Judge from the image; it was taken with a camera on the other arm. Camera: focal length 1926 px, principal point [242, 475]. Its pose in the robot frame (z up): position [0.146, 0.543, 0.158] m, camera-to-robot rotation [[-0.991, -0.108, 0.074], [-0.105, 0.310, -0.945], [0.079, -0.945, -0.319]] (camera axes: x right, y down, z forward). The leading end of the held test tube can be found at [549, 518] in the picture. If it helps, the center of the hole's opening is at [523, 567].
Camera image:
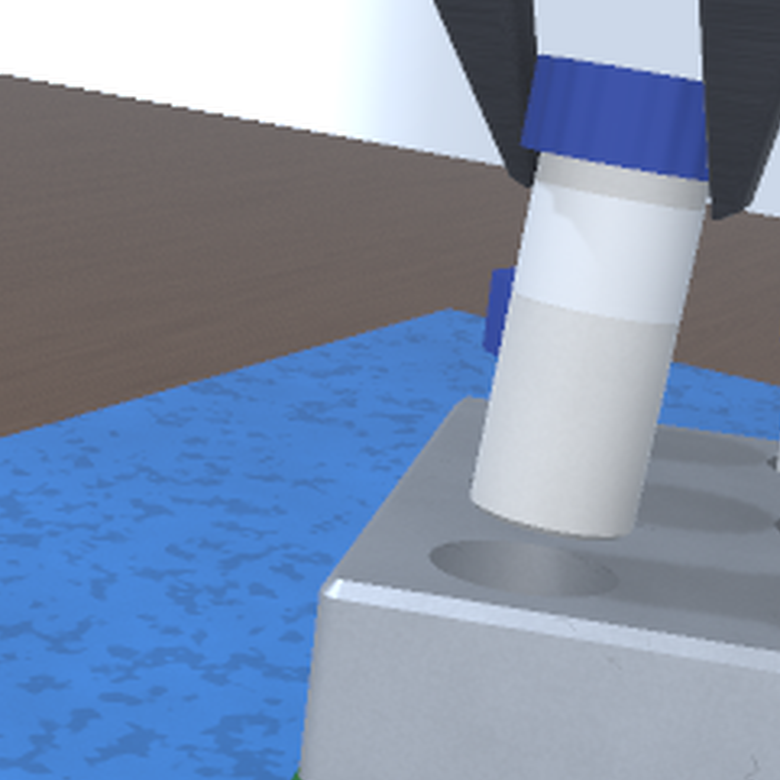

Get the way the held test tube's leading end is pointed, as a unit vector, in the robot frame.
[0.08, 0.11, -0.99]

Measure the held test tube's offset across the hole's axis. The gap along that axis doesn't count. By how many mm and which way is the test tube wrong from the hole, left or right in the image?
2.5 mm right

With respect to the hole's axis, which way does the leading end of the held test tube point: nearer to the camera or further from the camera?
Nearer

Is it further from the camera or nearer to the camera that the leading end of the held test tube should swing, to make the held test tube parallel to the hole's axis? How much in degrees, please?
2° further

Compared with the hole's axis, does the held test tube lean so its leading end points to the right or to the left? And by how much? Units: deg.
4° left

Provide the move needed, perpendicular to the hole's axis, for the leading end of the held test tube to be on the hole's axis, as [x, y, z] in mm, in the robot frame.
[2.7, 1.6, 0.2]

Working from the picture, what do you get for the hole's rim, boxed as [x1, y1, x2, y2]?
[429, 540, 618, 597]

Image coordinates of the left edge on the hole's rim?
[429, 553]

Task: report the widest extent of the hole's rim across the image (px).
191

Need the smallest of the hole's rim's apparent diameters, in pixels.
51

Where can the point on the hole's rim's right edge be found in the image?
[619, 581]

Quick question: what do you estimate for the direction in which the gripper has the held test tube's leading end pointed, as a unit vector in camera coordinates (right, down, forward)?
[-0.17, 0.96, 0.22]

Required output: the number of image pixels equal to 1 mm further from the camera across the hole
2.0

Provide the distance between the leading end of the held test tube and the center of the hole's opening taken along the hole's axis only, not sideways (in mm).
6.8

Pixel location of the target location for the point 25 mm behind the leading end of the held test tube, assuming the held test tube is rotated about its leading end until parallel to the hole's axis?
[575, 338]

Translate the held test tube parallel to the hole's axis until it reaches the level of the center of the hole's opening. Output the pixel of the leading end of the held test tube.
[542, 566]

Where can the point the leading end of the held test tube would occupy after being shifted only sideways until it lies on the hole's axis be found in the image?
[530, 519]
